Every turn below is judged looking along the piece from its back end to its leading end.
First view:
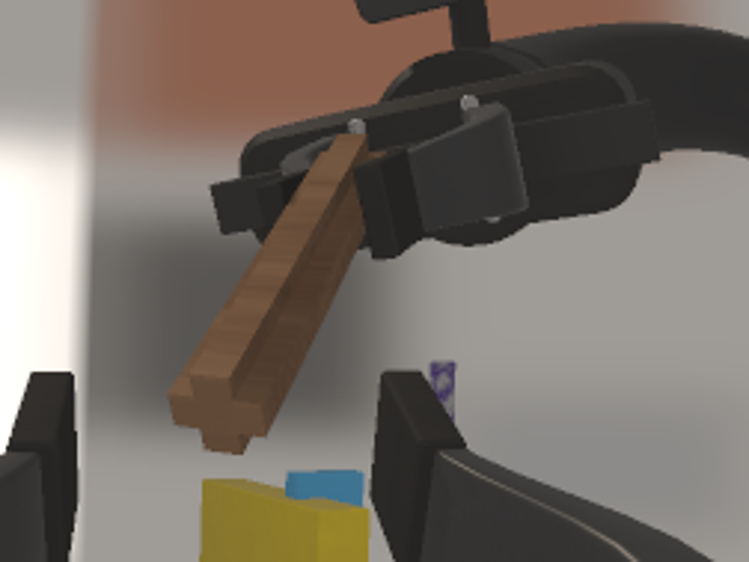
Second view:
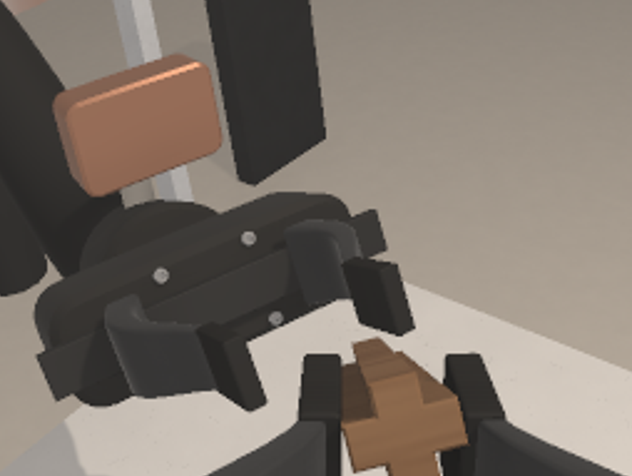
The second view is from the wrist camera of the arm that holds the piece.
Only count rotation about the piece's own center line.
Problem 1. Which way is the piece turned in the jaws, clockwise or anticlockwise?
Anticlockwise
